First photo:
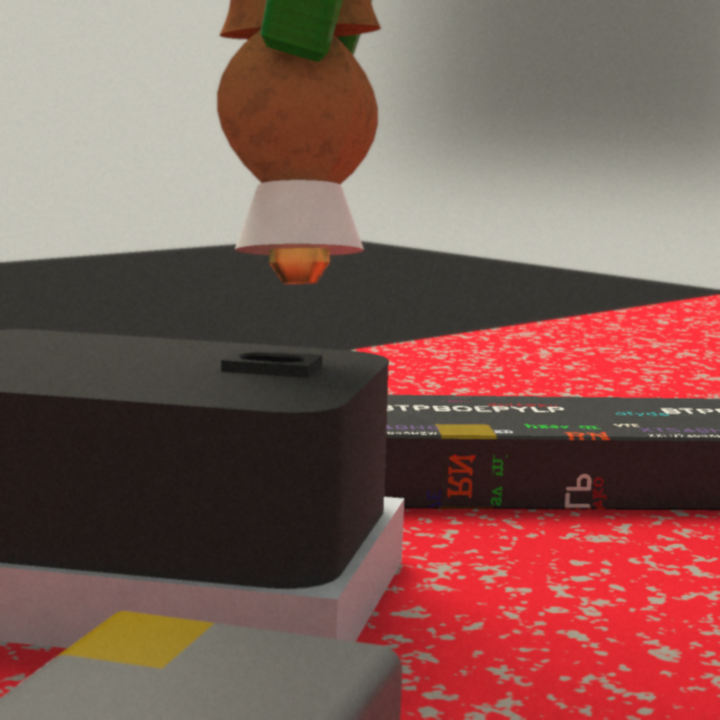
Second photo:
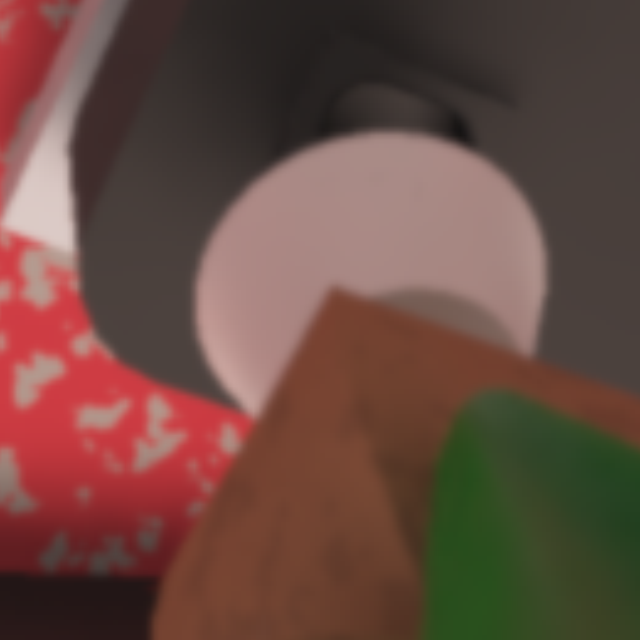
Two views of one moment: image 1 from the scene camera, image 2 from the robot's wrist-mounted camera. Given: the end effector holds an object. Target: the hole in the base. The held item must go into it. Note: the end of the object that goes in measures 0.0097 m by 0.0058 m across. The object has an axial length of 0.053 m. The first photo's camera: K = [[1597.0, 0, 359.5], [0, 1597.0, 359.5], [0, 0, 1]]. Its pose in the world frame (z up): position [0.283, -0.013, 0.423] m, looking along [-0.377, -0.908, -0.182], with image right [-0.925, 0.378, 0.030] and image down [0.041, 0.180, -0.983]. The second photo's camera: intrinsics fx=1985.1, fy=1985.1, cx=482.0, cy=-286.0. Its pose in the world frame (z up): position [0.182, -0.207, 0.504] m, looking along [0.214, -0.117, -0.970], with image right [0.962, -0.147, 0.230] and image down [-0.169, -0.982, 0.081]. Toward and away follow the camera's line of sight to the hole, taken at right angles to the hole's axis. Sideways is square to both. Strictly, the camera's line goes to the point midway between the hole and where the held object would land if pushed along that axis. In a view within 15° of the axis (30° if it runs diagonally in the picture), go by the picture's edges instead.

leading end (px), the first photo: [299, 283]
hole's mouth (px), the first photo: [272, 357]
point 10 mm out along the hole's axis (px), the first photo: [273, 295]
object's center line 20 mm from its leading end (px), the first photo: [299, 158]
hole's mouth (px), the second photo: [397, 143]
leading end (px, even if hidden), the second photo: [360, 241]
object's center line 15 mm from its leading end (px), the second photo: [401, 391]
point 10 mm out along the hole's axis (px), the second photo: [428, 190]
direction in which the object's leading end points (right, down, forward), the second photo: [-0.21, -0.29, 0.94]
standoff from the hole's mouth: 11.6 mm
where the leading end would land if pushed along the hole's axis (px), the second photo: [330, 182]
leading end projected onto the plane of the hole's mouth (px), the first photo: [297, 354]

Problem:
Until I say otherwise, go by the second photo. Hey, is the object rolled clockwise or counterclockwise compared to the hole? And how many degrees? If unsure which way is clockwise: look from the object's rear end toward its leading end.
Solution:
1.6° clockwise

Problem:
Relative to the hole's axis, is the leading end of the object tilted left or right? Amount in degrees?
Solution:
6.7° right

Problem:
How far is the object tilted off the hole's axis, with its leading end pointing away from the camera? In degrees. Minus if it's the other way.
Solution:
-10.2

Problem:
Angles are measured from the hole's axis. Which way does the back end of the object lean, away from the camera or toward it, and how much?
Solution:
Away from the camera, 10.2 degrees.
